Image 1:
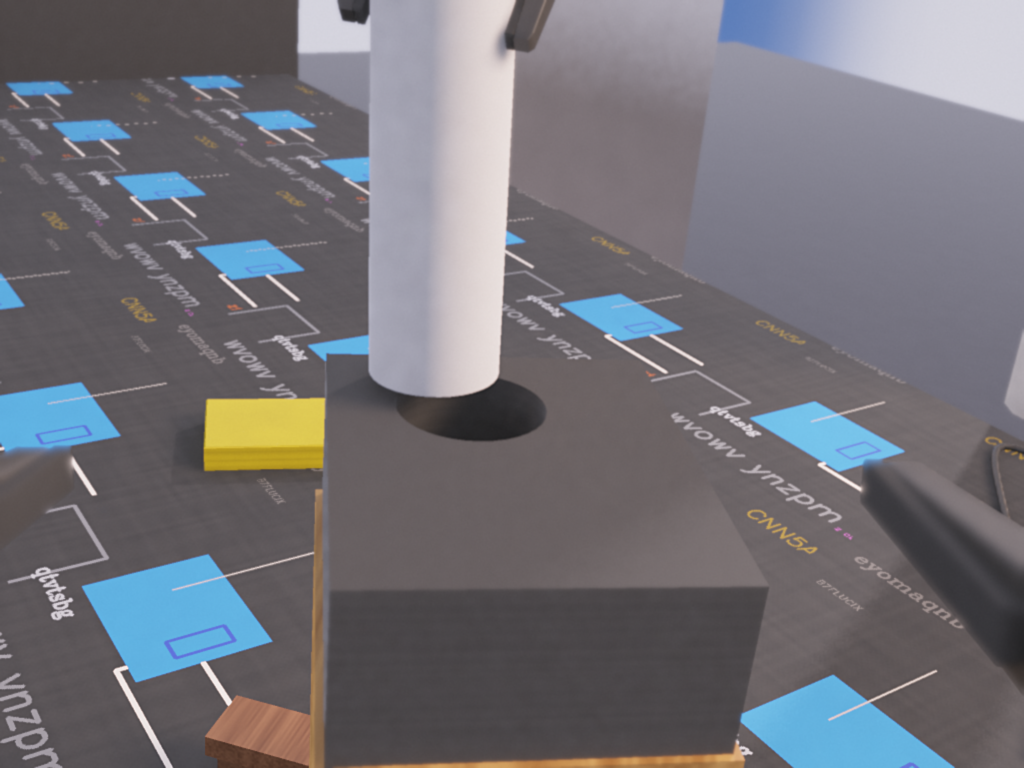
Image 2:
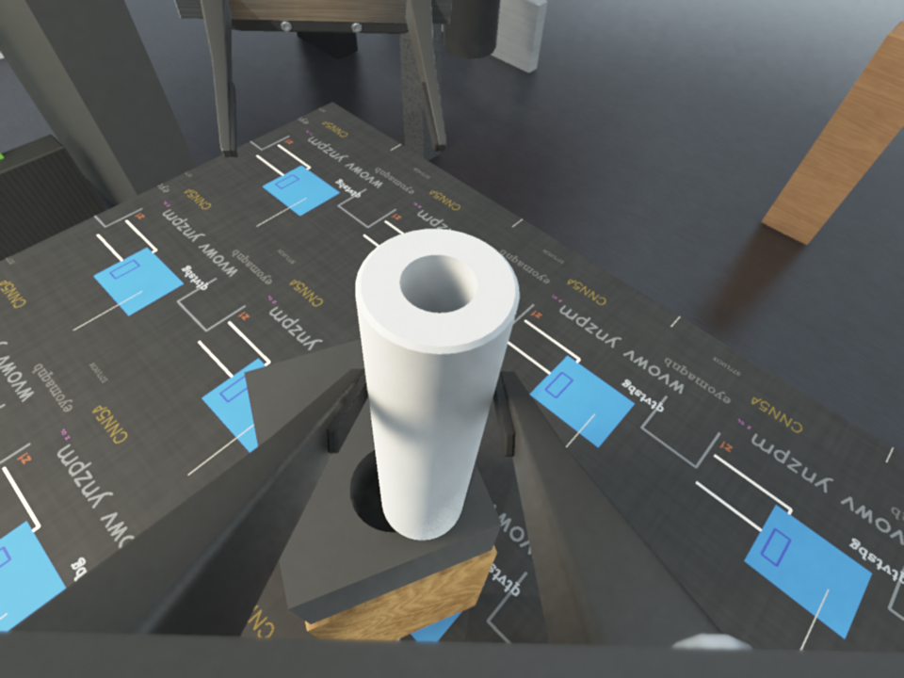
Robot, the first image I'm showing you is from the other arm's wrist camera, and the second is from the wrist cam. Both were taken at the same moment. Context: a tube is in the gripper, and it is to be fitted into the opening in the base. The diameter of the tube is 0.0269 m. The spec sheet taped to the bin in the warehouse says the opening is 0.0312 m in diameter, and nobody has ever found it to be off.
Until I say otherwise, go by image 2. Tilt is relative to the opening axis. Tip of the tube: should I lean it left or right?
Right.
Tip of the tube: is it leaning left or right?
Left.
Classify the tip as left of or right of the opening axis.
Right
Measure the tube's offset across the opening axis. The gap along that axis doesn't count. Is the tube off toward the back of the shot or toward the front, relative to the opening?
Toward the front
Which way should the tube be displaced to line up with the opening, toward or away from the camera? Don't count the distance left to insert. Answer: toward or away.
away
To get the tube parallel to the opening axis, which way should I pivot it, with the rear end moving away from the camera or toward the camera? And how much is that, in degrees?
Away, 1 degree
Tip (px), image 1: (433, 369)
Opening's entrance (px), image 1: (471, 405)
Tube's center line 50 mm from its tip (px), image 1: (440, 130)
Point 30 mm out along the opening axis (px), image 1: (482, 267)
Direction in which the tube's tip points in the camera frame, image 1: [-0.05, 0.91, 0.41]
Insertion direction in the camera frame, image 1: [-0.09, 0.90, 0.42]
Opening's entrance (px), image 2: (395, 486)
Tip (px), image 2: (422, 498)
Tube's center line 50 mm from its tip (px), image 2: (427, 434)
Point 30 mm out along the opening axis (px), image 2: (389, 450)
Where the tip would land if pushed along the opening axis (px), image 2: (423, 502)
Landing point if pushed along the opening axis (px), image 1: (432, 386)
